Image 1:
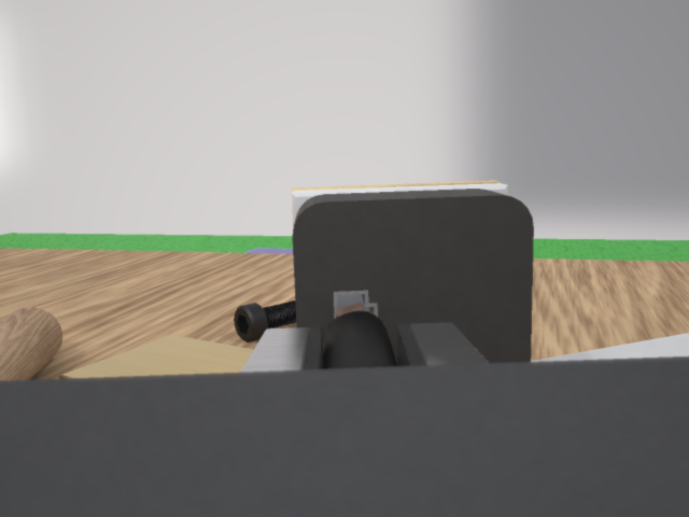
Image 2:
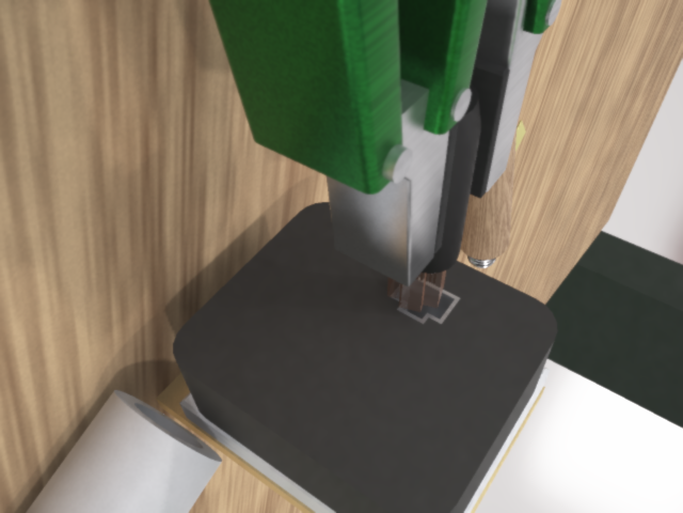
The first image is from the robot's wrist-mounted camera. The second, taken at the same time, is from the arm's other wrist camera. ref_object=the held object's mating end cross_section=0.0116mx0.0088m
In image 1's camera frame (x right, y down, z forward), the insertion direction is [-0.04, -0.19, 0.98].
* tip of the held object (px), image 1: (356, 327)
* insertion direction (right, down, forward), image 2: [0.04, 0.64, 0.77]
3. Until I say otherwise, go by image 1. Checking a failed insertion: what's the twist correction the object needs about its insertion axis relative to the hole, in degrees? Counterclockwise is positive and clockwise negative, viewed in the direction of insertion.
-17°
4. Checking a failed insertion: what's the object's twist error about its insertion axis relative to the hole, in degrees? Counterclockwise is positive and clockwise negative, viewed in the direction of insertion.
17°
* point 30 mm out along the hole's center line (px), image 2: (434, 205)
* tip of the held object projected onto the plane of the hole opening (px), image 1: (355, 325)
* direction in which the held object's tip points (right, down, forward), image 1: [-0.01, -0.19, 0.98]
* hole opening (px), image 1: (351, 317)
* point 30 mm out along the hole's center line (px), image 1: (359, 356)
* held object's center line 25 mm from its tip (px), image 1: (360, 361)
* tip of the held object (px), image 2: (415, 291)
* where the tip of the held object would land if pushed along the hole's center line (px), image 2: (415, 296)
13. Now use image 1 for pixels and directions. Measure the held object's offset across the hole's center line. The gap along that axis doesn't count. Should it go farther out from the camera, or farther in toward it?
Farther in toward the camera, 2 mm.
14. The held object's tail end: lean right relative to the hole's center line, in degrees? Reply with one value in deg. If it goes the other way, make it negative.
-2
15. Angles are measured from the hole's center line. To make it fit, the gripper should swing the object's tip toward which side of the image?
Left
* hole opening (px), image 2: (425, 297)
